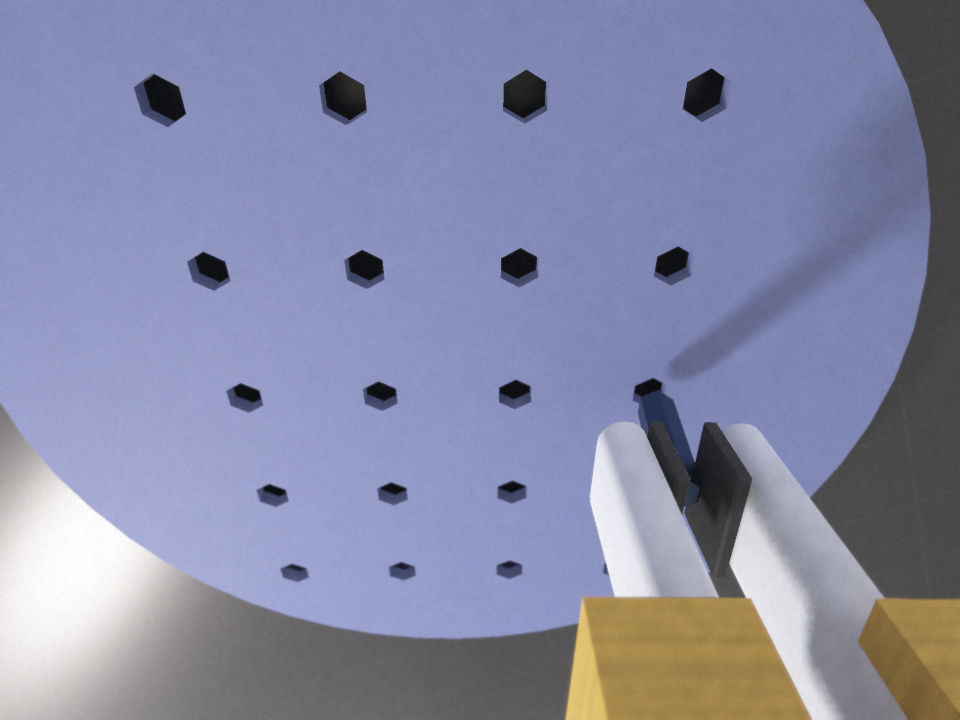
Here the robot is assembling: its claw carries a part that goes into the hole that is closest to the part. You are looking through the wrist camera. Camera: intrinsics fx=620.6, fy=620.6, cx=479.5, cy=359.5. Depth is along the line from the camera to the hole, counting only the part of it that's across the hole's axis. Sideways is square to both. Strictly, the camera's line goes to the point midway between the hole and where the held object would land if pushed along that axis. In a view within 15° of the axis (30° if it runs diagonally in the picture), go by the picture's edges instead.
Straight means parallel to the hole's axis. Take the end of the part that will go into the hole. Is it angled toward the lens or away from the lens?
Away from the lens
